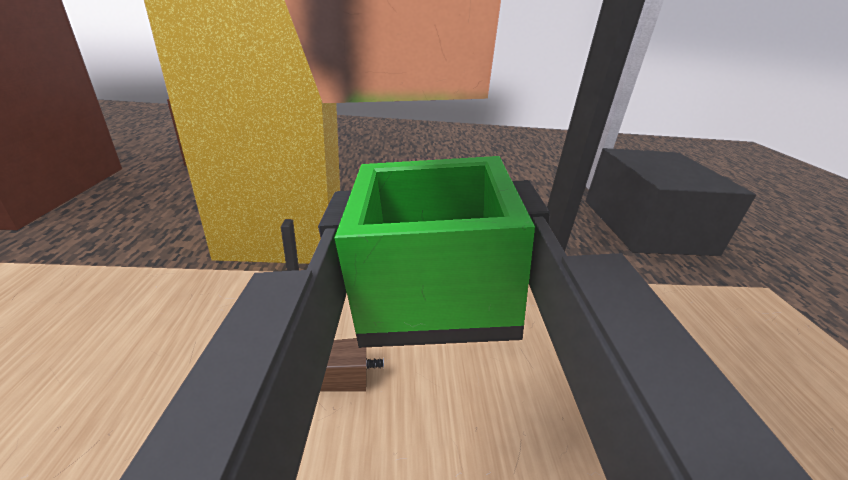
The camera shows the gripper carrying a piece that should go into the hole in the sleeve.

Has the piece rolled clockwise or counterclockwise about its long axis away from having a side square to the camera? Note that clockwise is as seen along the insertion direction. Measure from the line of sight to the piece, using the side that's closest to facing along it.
Clockwise
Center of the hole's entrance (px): (431, 188)
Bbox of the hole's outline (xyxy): [361, 162, 505, 223]
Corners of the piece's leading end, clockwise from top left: (344, 7), (474, 2), (481, 98), (329, 103)
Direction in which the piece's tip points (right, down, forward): [0.04, 0.44, 0.90]
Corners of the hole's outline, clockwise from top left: (376, 169), (484, 162), (505, 214), (361, 223)
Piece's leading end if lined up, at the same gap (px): (423, 48)
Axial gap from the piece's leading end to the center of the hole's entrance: 39 mm
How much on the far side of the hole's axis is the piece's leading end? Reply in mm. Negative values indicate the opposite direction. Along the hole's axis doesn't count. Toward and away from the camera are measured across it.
0
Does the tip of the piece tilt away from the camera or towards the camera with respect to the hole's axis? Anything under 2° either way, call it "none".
Away
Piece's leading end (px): (407, 49)
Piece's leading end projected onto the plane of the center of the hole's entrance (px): (417, 189)
